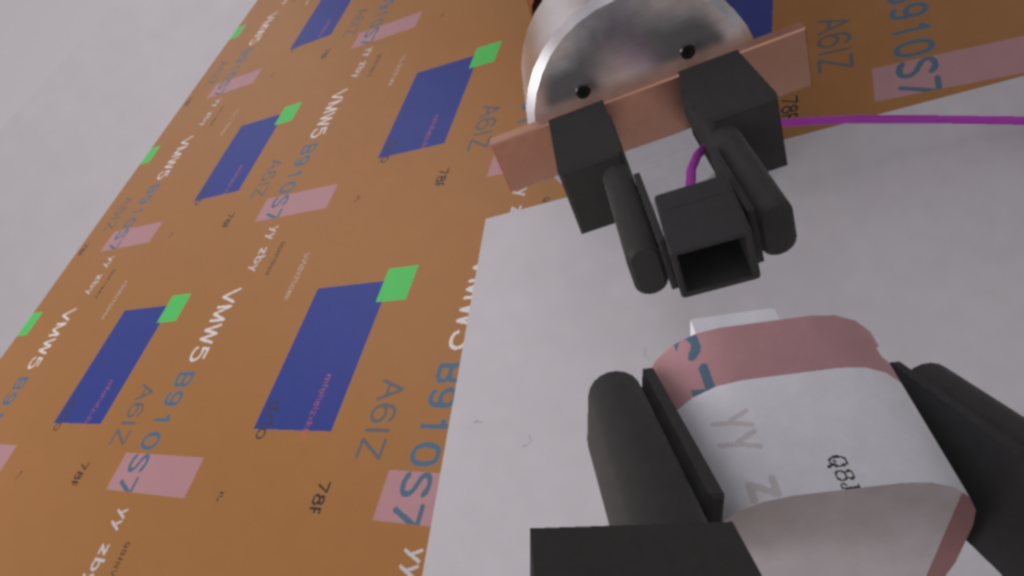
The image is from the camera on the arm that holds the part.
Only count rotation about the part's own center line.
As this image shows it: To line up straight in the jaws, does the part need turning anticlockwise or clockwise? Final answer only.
clockwise

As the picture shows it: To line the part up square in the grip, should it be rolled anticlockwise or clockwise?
clockwise

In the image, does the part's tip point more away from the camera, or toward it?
away

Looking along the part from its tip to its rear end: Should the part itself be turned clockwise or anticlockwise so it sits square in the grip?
anticlockwise

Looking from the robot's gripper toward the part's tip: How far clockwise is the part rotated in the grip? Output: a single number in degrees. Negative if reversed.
-8
